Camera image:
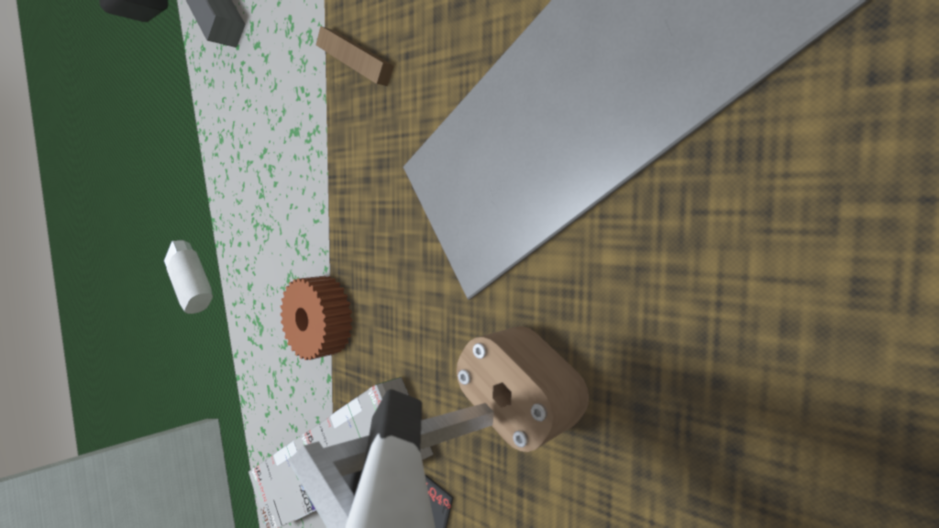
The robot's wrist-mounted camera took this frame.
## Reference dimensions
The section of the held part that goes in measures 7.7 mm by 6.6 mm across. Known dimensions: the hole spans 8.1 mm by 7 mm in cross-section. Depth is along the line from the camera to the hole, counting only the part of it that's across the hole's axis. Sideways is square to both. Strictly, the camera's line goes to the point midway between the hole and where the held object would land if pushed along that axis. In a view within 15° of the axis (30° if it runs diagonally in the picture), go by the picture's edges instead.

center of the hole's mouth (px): [501, 395]
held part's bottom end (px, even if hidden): [485, 415]
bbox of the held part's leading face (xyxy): [477, 404, 493, 425]
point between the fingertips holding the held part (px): [382, 435]
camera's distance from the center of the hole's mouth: 16.1 cm
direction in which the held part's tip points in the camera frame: [0.62, 0.04, 0.78]
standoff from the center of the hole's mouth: 4.7 mm
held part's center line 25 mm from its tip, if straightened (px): [424, 443]
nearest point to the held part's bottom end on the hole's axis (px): [492, 399]
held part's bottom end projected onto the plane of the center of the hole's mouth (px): [495, 410]
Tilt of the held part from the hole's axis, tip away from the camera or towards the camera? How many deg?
5° away
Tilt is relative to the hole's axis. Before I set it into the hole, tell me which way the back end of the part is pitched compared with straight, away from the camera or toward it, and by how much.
Toward the camera by 5°
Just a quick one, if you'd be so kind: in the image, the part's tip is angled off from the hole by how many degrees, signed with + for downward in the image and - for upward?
+5°
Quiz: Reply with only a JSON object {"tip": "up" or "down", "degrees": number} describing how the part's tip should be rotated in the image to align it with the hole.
{"tip": "up", "degrees": 5}
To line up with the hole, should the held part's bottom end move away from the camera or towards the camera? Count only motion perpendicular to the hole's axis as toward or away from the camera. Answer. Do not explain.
towards
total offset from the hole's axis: 6.0 mm
